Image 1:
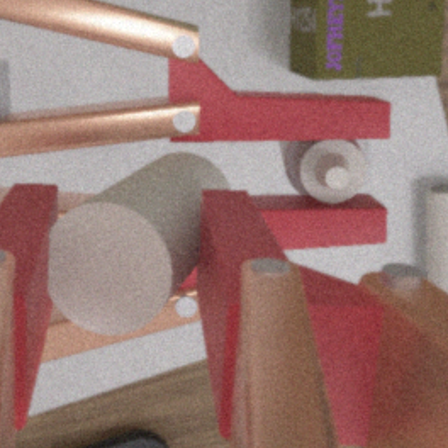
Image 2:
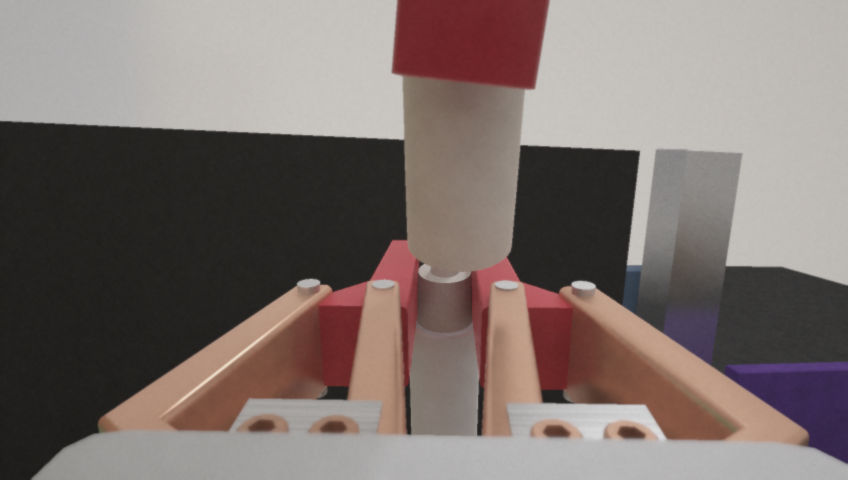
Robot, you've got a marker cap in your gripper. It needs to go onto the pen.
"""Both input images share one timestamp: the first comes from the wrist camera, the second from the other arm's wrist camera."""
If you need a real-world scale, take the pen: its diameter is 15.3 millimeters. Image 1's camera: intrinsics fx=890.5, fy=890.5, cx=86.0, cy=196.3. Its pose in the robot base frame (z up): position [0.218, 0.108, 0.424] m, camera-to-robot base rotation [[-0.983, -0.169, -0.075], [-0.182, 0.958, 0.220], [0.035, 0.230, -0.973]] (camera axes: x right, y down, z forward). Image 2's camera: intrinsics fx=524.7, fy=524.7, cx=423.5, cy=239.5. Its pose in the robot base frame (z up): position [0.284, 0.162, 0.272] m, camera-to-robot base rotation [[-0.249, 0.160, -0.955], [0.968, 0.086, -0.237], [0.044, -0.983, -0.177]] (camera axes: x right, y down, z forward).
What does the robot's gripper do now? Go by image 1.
Tilt the marker cap's rear end 9 degrees right, pivoting on its leading end. Move the marker cap 30 mm right and 4 mm up in the image. Then slide it straight on.
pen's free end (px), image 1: (337, 178)
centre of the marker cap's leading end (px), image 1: (183, 201)
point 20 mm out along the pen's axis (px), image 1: (347, 196)
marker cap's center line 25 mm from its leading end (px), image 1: (150, 230)
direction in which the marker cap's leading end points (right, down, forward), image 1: [0.32, -0.19, 0.93]
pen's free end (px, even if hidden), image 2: (444, 237)
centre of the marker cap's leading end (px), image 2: (459, 243)
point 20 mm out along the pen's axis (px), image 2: (445, 160)
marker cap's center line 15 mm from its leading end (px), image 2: (461, 171)
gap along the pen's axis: 11 mm
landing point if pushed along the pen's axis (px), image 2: (458, 294)
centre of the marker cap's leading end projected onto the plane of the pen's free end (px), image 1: (187, 191)
